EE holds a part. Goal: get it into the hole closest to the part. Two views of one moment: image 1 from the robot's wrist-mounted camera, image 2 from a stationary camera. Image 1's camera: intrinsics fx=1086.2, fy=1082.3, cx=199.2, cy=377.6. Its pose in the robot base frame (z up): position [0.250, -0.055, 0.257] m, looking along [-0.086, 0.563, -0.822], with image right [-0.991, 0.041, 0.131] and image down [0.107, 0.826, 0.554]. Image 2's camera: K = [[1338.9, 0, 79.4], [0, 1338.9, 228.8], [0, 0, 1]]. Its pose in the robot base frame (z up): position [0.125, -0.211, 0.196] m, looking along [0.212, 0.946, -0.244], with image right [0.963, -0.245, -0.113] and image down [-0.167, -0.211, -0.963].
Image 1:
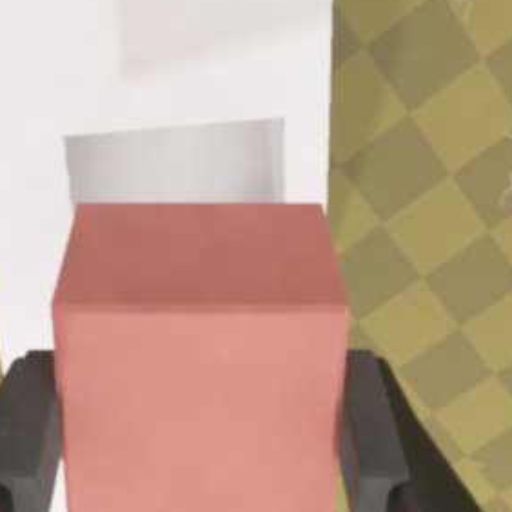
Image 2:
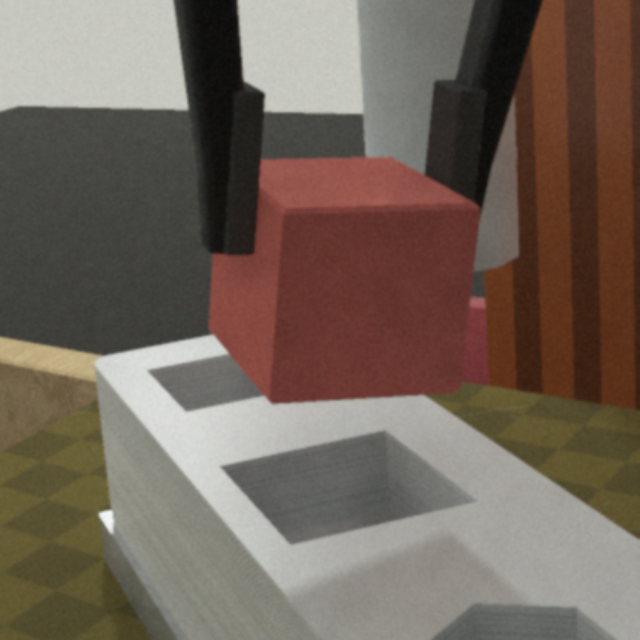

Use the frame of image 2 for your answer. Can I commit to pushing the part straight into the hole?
No. Tilt the part's back end 8.4° left, pivoting on its leading end. Twist it 2.6° counterclockwise, as seen from its back end. Shift the part 1.3 mm right and 2.7 mm closer to the camera. Then slide it straight in.
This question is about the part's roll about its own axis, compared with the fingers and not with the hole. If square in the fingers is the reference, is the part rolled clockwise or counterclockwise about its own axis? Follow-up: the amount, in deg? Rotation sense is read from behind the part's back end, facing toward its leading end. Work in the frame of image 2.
0.0°
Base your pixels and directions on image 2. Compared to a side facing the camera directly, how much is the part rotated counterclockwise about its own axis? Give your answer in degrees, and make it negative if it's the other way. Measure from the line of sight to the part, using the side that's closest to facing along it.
23.6
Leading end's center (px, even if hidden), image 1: (199, 309)
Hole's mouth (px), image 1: (180, 227)
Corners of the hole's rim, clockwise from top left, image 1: (62, 136), (285, 116), (284, 308), (84, 328)
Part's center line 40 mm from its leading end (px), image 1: (199, 431)
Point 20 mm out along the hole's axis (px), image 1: (193, 275)
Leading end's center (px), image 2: (327, 362)
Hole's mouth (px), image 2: (341, 482)
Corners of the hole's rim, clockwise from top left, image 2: (218, 466), (385, 430), (478, 501), (290, 545)
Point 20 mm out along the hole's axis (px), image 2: (335, 397)
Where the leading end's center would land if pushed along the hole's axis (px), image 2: (335, 477)
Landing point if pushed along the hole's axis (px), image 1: (181, 241)
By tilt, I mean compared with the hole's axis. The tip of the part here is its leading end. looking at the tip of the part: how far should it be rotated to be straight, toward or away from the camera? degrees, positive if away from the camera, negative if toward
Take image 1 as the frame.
-5.4°
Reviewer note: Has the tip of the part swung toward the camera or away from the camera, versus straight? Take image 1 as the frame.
The tip has swung 5.4° away from the camera.
